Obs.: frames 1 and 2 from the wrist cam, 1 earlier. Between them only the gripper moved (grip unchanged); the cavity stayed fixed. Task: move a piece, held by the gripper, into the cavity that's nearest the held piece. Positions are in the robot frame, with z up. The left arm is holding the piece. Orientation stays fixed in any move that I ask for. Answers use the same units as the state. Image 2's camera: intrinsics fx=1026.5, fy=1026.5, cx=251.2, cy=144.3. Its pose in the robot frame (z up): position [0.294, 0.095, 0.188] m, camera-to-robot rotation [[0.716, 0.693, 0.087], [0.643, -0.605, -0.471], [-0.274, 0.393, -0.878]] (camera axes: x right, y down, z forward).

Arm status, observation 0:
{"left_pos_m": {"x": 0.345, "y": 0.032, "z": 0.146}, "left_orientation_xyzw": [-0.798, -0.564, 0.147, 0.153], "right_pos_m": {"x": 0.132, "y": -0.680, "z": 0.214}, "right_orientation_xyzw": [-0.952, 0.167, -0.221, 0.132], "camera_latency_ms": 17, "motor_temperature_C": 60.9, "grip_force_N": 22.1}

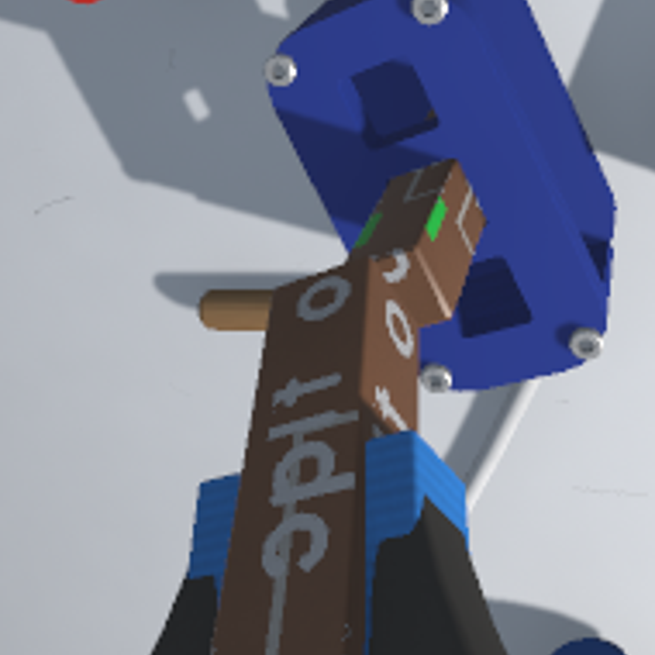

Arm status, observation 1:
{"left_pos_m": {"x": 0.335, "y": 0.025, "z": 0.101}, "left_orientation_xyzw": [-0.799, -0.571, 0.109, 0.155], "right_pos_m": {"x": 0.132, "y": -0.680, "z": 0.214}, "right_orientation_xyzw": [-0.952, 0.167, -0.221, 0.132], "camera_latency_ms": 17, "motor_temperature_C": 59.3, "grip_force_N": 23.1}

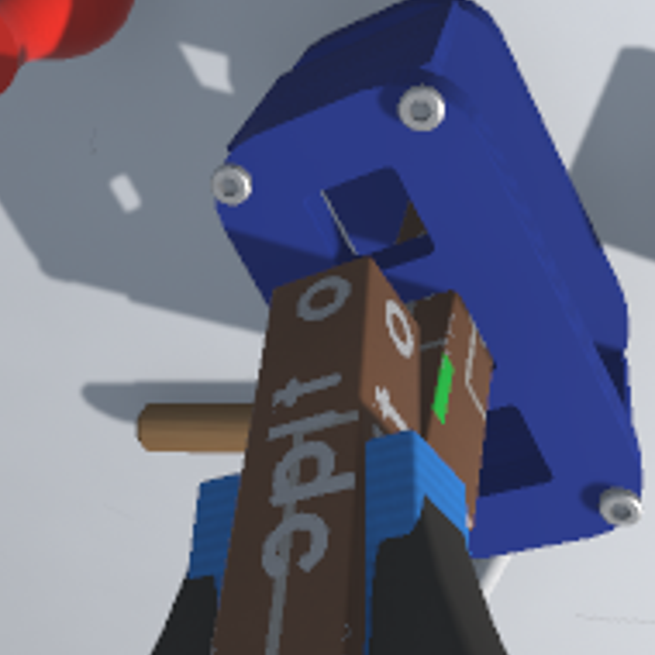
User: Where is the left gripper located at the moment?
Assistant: {"x": 0.335, "y": 0.025, "z": 0.101}

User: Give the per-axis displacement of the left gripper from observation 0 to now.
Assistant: {"x": -0.010, "y": -0.007, "z": -0.045}

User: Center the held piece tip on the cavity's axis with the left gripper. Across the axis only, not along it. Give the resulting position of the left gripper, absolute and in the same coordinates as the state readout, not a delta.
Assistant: {"x": 0.334, "y": 0.024, "z": 0.101}
